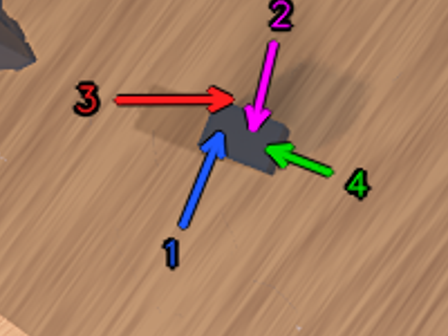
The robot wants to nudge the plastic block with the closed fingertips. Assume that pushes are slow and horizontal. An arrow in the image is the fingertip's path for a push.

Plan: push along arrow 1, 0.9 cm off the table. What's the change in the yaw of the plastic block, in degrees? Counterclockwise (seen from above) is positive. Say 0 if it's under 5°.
-41
